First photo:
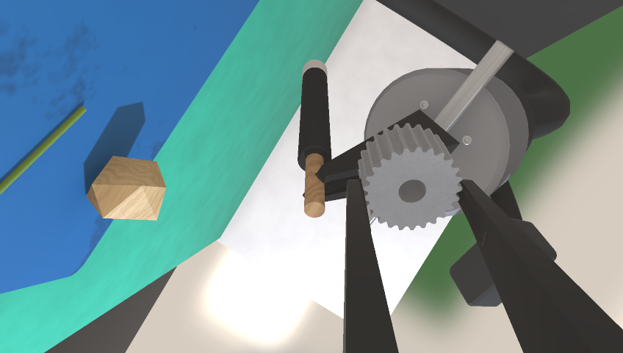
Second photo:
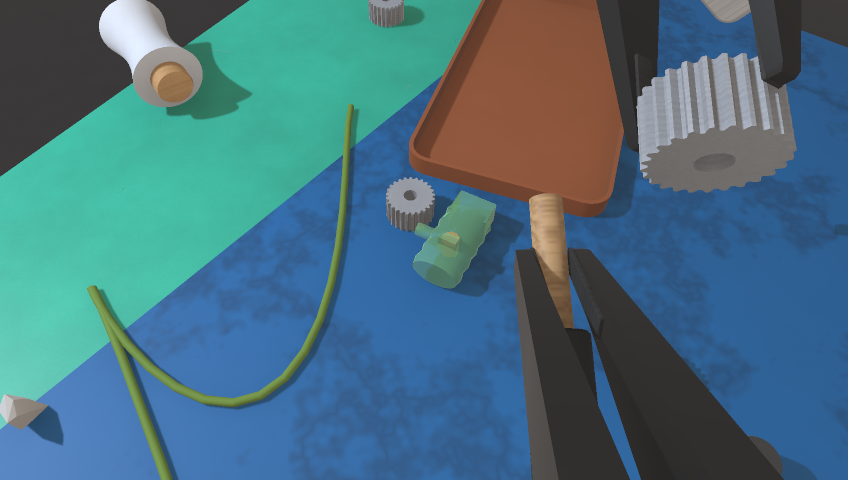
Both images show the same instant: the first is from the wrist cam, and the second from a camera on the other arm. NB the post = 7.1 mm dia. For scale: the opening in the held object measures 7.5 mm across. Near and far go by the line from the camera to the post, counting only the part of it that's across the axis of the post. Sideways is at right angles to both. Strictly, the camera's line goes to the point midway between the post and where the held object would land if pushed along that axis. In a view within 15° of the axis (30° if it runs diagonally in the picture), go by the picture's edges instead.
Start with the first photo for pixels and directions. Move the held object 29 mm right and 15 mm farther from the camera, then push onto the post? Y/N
No. That move goes the wrong way. Swing the held object's back end 6 degrees farther from the camera, pivoting on its leading end. Move the held object 29 mm left and 15 mm farther from the camera. Then guide it straight on.
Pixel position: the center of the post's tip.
(314, 209)
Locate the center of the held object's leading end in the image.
(402, 164)
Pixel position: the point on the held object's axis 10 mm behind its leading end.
(408, 181)
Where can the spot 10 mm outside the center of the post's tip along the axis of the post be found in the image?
(314, 230)
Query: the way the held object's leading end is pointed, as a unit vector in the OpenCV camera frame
[0.01, -0.51, 0.86]
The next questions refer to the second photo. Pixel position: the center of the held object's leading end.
(714, 162)
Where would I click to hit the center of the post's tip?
(545, 199)
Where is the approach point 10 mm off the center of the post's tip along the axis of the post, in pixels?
(542, 157)
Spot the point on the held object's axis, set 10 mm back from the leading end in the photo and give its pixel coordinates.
(709, 118)
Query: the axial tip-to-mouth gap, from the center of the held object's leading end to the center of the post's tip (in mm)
2
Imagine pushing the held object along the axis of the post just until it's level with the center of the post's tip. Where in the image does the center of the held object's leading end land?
(715, 170)
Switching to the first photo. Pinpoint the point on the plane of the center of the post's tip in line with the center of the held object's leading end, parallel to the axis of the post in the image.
(401, 161)
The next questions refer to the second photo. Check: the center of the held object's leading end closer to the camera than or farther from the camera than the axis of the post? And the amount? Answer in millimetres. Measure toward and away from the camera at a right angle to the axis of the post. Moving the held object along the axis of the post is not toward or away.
3 mm closer
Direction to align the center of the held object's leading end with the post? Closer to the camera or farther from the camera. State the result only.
Farther
